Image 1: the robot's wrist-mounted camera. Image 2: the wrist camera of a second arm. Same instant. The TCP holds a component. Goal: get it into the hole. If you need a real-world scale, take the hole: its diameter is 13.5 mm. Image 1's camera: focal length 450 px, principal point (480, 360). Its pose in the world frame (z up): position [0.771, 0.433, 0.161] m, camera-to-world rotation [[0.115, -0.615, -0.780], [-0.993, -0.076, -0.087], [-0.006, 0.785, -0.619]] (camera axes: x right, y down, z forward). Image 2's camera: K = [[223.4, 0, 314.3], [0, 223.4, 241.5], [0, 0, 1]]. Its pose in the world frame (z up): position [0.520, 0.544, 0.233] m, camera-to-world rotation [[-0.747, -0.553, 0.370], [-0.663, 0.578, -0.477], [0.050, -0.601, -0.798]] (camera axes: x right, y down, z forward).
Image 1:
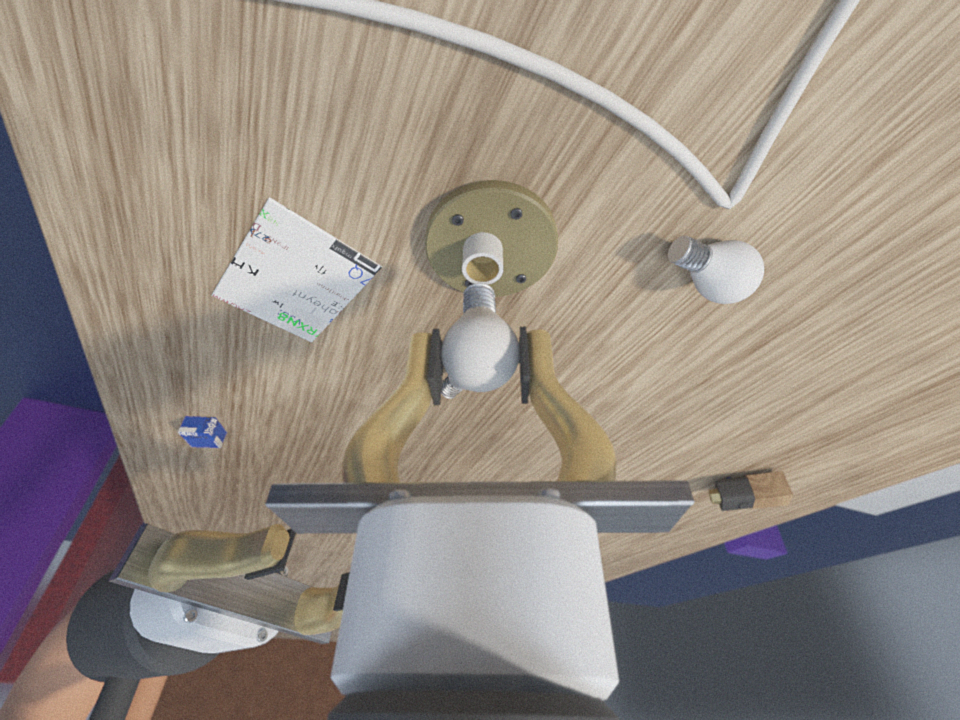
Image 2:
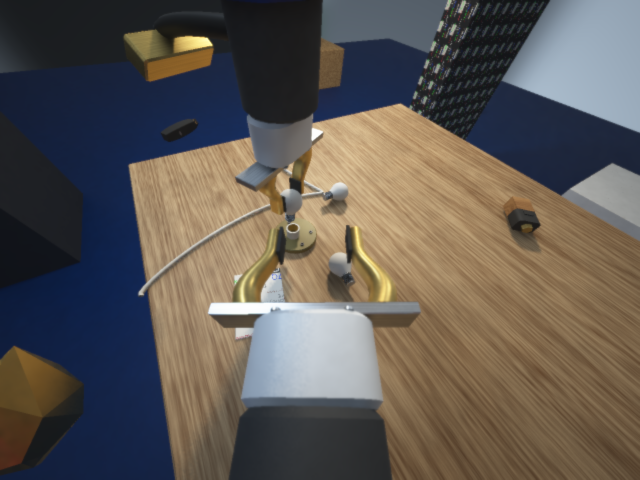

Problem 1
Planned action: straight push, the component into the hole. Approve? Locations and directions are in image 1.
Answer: No. Swing the component's back end 2 degrees nearer to the camera, pivoting on its leading end. Shift the component 1.4 mm to the right and 2.6 mm further from the camera. Then guide it straight in.
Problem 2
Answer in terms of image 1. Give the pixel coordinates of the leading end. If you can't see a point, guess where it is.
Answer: (478, 293)
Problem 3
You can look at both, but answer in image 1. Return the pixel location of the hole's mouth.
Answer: (482, 269)
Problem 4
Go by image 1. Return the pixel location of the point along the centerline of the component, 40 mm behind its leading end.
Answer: (481, 383)
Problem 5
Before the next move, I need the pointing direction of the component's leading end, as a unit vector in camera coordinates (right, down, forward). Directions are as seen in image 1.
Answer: [-0.02, -0.81, 0.59]
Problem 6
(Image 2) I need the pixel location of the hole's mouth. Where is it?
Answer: (292, 228)
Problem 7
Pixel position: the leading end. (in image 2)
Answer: (290, 218)
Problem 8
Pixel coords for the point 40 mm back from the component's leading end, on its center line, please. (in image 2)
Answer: (290, 192)
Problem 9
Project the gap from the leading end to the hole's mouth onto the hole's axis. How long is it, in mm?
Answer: 16.8 mm
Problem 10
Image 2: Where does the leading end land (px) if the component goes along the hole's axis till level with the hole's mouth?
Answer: (290, 227)
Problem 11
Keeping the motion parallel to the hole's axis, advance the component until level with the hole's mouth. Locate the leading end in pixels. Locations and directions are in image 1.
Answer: (479, 264)
